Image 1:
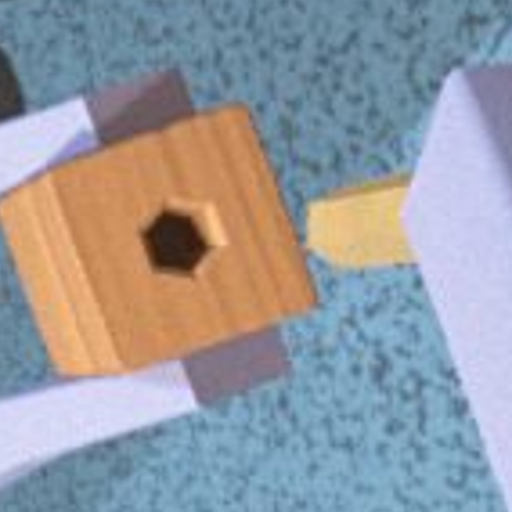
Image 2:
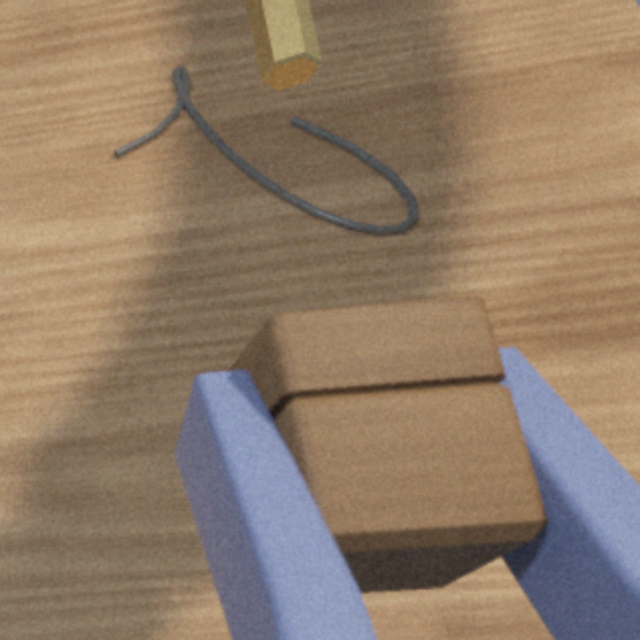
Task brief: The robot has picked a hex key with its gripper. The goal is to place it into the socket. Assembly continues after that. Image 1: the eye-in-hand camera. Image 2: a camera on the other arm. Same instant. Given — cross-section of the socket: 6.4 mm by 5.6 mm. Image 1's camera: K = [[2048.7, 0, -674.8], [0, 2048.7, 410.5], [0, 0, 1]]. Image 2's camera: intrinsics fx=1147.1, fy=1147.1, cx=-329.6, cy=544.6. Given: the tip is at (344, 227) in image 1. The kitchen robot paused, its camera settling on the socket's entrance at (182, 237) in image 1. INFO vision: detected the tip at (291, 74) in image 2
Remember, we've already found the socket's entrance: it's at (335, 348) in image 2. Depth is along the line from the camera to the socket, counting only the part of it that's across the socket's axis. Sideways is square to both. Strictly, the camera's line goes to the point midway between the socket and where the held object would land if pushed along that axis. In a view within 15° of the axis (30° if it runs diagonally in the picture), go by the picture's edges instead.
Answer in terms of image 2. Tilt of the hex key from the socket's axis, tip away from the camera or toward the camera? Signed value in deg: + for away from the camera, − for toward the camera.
-2

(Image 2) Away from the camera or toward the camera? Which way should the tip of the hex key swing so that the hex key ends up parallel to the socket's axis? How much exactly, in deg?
away, 2°

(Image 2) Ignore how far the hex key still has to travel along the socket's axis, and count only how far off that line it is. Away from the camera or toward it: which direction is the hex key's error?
Away from the camera.

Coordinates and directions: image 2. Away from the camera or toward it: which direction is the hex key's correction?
Toward the camera.

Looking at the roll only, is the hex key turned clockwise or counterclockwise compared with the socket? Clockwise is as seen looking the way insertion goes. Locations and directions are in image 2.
clockwise
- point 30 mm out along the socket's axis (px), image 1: (299, 203)
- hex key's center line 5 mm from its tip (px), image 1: (373, 223)
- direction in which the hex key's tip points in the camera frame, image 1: [0.09, -0.03, 1.00]
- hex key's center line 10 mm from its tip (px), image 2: (276, 3)
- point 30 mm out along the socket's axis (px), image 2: (277, 106)
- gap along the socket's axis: 34.6 mm
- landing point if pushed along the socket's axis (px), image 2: (360, 349)
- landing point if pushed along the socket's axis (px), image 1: (201, 262)

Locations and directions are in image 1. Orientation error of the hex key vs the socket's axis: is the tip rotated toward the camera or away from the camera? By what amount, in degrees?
toward, 1°

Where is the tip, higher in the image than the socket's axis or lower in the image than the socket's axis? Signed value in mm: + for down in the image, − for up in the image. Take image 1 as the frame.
2.6

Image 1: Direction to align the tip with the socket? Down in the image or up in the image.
up
